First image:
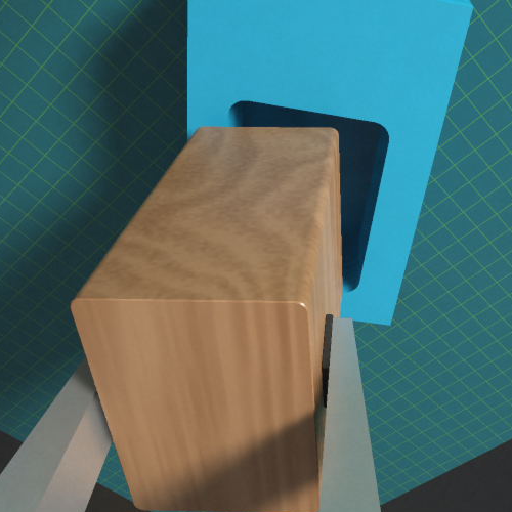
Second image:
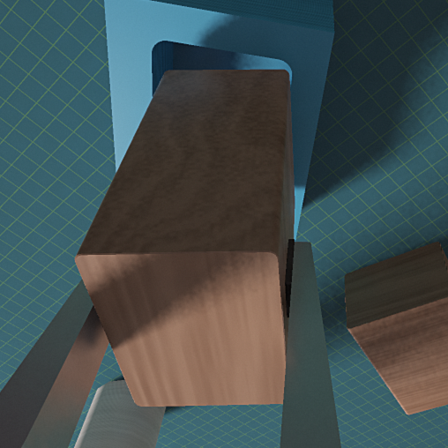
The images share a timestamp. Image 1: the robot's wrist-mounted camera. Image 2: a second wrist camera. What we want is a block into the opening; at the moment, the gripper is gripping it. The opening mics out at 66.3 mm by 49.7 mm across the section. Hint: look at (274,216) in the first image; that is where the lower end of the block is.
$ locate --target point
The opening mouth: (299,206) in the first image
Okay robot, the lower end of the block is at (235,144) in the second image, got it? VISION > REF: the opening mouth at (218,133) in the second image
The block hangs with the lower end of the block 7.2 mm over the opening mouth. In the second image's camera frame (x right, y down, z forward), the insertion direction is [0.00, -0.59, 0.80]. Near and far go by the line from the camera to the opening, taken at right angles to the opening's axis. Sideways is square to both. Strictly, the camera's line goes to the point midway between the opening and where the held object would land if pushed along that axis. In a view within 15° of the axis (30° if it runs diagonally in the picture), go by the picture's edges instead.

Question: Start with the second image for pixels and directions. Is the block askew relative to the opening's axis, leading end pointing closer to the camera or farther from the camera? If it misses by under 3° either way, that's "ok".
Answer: ok
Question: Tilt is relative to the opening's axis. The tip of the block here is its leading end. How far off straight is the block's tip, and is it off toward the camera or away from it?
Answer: 2°, toward the camera
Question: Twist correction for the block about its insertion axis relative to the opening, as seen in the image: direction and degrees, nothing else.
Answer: clockwise 10°
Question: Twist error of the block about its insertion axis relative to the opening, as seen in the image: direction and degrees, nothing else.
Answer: counterclockwise 10°
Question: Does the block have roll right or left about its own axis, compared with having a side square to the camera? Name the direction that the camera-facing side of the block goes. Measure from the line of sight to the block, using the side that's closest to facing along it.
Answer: Left
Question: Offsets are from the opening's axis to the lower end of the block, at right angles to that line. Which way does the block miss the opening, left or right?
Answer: right
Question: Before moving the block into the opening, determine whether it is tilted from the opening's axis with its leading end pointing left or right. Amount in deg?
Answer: Left, 2°
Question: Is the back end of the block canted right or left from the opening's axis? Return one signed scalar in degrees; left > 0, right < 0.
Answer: -2
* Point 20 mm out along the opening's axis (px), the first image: (294,239)
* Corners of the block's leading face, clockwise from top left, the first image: (194,126), (338,127), (342,293), (220,291)
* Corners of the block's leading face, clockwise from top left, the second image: (162,69), (289,68), (295,205), (190,206)
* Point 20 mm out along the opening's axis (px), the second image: (209,160)
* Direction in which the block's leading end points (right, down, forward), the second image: [-0.02, -0.64, 0.77]
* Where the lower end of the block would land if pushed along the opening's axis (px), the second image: (237,134)
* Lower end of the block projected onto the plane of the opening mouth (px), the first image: (277,205)
